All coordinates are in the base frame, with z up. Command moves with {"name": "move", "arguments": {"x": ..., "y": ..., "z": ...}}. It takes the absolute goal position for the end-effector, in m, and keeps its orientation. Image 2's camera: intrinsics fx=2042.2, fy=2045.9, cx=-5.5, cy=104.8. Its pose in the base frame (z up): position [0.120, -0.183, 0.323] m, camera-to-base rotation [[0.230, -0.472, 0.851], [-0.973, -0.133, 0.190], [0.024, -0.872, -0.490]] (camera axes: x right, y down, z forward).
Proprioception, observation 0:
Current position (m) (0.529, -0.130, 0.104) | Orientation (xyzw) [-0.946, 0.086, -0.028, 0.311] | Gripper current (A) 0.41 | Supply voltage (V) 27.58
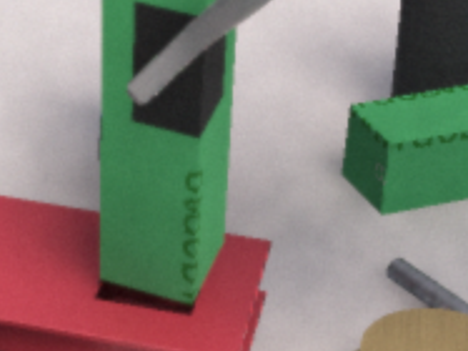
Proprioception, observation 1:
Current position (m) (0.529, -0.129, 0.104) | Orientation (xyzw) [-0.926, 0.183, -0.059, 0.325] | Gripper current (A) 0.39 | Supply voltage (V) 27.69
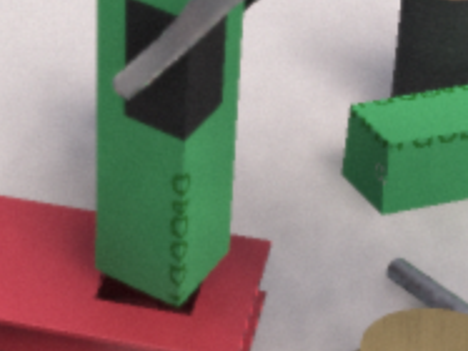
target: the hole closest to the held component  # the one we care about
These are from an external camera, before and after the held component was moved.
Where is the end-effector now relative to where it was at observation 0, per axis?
(0.000, 0.001, 0.000)
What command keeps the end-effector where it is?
{"name": "move", "arguments": {"x": 0.529, "y": -0.129, "z": 0.104}}
